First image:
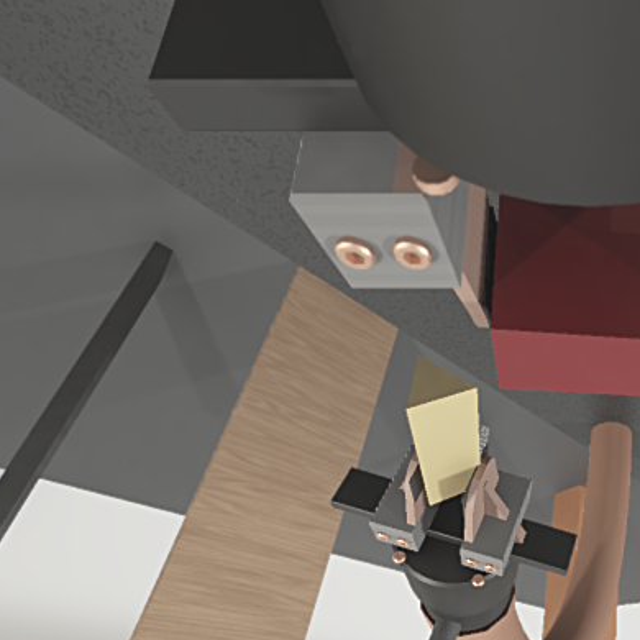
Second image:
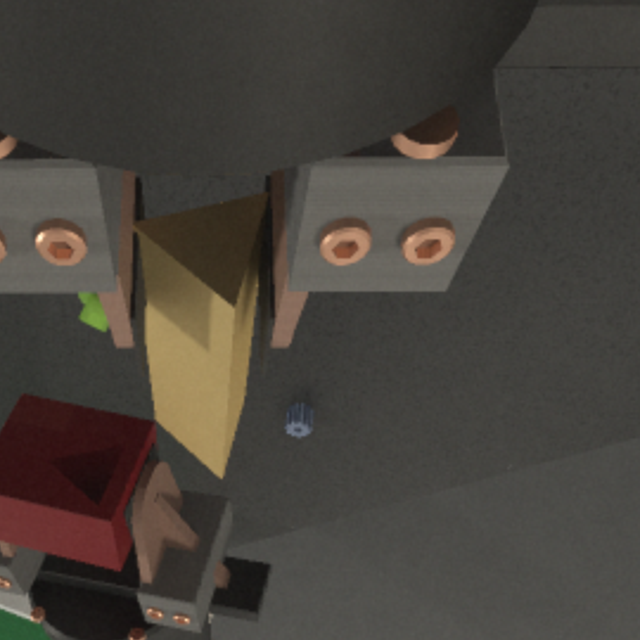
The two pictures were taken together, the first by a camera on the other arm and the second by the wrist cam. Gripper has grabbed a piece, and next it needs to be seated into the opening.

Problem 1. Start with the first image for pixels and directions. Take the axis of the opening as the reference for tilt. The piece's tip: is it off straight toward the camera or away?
Away, by 13°.
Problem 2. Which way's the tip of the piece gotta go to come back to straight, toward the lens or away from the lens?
Toward
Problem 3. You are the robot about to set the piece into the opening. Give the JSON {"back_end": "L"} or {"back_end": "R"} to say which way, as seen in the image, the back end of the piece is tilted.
{"back_end": "L"}
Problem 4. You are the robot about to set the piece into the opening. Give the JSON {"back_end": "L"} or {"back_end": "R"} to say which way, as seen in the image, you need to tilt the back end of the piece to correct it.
{"back_end": "R"}
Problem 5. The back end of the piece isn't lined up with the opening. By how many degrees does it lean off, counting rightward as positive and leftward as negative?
-7°
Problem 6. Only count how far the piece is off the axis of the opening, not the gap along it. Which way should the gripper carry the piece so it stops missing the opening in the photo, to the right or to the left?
It should carry it to the right.
